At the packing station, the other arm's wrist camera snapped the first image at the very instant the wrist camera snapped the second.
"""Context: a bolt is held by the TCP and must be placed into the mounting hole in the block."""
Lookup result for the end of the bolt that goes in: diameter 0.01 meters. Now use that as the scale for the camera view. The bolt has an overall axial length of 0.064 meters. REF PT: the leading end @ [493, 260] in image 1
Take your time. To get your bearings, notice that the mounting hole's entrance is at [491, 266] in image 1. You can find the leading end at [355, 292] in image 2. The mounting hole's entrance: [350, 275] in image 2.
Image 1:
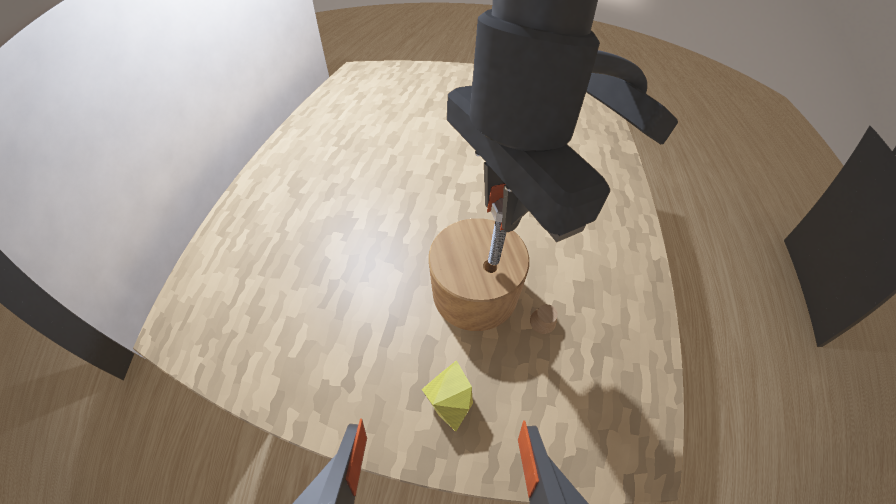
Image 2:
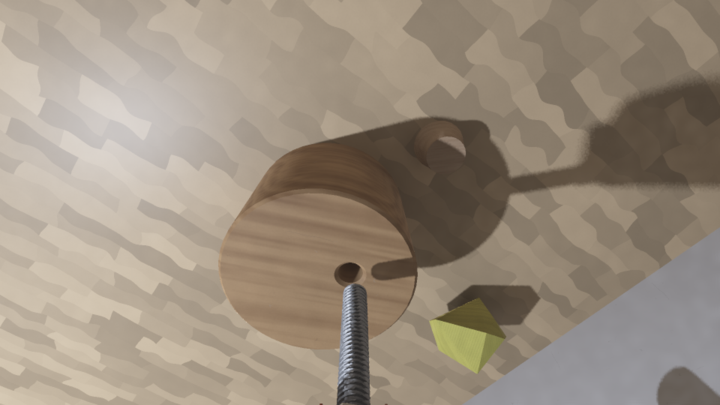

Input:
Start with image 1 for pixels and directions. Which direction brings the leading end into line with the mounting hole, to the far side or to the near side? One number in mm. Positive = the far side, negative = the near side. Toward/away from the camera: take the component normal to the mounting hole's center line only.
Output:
1.8
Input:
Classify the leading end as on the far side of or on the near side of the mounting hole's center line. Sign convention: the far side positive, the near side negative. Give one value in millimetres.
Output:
-1.8
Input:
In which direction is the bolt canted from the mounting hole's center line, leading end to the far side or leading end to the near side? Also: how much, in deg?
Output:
1° to the near side
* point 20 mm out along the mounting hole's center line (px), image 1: [493, 252]
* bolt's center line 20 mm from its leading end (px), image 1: [496, 245]
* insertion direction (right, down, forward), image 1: [0.02, 0.58, 0.81]
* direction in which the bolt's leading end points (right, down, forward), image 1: [-0.01, 0.60, 0.80]
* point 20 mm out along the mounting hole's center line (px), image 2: [349, 306]
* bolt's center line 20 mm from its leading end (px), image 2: [354, 327]
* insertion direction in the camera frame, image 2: [0.00, -0.44, 0.90]
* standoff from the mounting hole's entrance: 11.6 mm
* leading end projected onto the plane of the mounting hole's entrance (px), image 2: [355, 275]
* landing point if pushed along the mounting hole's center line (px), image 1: [492, 268]
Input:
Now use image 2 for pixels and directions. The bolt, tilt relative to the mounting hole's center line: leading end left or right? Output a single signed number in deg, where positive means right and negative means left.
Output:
0
